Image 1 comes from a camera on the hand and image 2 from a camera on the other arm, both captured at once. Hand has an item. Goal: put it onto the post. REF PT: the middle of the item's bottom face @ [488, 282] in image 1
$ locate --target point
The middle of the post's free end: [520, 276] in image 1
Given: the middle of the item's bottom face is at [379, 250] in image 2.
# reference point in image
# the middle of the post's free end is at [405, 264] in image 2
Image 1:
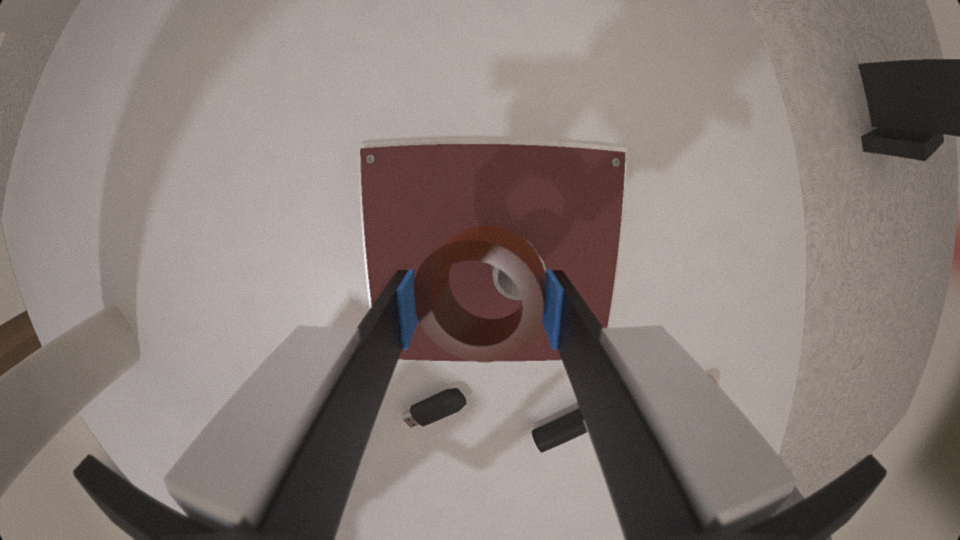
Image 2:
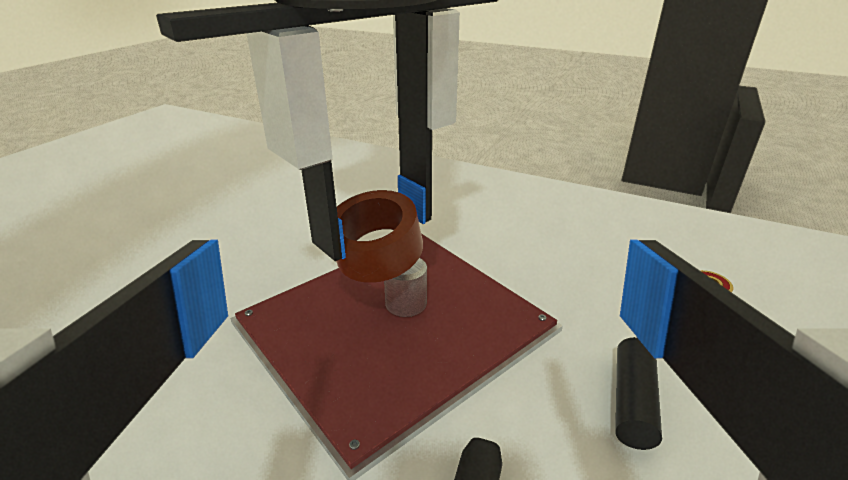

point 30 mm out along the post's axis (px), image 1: [530, 307]
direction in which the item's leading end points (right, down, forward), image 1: [0.22, -0.33, 0.92]
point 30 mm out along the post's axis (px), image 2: [403, 211]
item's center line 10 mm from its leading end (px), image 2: [375, 234]
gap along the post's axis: 13 mm
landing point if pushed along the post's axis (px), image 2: [381, 272]
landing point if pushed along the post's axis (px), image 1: [487, 271]

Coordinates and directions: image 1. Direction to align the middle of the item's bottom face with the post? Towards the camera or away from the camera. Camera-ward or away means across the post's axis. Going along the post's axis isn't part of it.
away

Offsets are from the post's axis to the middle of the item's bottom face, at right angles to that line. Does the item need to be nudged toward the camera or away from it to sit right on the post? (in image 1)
Away from it

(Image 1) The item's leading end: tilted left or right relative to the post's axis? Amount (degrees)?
13° right

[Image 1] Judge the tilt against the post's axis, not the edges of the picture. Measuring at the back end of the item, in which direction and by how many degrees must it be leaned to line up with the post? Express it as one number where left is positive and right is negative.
-13°

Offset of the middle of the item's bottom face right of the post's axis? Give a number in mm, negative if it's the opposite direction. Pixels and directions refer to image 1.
-12
